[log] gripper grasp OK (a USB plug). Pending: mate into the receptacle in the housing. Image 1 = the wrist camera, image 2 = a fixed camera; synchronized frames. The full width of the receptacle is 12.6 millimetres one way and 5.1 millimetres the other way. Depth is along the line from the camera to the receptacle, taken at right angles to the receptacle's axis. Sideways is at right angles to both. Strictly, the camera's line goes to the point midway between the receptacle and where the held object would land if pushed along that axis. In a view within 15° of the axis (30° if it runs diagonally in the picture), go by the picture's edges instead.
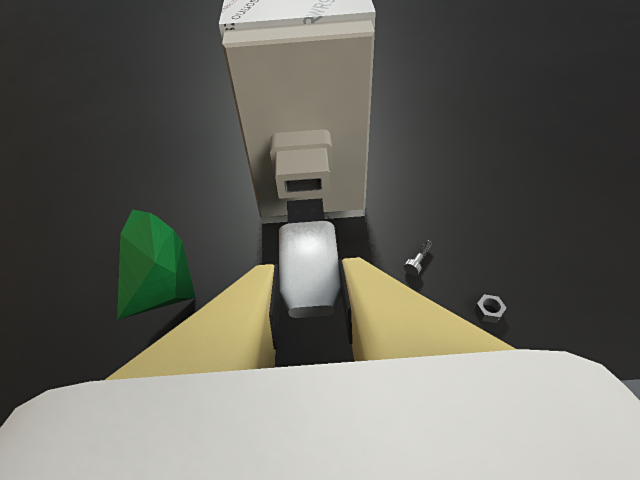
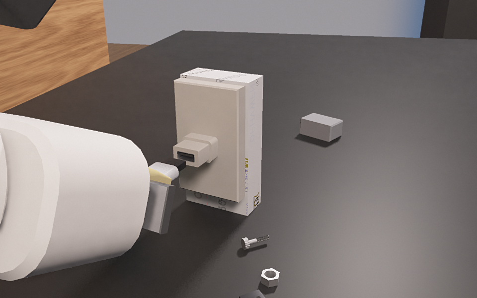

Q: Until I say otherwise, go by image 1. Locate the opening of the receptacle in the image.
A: (303, 185)
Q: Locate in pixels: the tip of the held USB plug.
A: (305, 203)
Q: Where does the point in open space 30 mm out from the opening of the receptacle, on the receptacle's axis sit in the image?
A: (306, 250)
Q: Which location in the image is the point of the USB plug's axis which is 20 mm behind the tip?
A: (307, 249)
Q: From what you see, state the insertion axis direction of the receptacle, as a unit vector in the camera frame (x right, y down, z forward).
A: [-0.05, -0.76, 0.65]
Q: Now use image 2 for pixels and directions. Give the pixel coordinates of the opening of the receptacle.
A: (185, 156)
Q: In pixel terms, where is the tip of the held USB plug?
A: (177, 162)
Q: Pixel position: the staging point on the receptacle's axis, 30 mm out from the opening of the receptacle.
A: (157, 175)
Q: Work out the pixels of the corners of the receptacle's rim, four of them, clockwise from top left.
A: (177, 151), (194, 154), (194, 162), (177, 158)
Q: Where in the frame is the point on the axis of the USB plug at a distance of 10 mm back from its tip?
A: (168, 168)
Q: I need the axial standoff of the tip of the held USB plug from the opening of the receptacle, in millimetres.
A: 9.4
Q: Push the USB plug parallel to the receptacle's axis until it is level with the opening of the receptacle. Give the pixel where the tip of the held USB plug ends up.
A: (186, 156)
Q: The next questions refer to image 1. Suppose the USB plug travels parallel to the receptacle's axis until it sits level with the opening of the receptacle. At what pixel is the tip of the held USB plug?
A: (304, 185)
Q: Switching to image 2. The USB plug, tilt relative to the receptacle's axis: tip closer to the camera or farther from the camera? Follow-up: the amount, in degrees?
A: 0 degrees
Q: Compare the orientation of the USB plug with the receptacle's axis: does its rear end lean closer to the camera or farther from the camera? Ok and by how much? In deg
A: 0 degrees
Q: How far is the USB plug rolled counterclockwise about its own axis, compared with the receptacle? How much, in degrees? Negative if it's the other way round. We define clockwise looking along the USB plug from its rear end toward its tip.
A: 0
